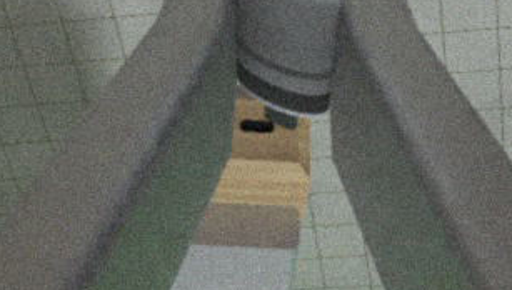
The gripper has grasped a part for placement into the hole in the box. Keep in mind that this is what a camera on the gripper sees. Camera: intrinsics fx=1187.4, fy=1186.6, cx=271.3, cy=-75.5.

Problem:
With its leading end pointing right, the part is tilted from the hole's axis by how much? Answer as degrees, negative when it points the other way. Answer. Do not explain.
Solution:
2
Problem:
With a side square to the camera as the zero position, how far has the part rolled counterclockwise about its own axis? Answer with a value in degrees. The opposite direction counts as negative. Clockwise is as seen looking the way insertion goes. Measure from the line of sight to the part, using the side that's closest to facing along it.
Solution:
-23
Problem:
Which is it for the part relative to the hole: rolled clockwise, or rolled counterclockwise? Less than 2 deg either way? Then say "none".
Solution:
clockwise
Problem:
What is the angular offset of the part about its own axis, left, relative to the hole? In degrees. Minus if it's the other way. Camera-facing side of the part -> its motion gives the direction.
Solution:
25
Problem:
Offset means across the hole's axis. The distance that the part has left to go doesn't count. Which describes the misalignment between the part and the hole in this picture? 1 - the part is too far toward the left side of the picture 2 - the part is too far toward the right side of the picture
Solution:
2
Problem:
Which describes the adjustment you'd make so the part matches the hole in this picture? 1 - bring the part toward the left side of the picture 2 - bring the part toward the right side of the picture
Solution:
1
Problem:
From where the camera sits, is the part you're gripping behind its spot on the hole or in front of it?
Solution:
In front
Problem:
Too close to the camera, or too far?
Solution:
Too close.
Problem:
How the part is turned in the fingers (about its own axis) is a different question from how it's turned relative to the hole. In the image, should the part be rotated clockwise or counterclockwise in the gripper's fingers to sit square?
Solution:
counterclockwise
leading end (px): (280, 120)
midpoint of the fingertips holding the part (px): (285, 29)
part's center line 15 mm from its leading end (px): (283, 65)
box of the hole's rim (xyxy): [239, 119, 274, 133]
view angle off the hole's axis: 31 deg
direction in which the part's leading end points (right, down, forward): [-0.02, 0.65, 0.76]
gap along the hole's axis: 22.4 mm
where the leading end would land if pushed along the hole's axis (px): (271, 190)
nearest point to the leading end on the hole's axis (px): (263, 53)
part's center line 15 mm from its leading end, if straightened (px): (287, 65)
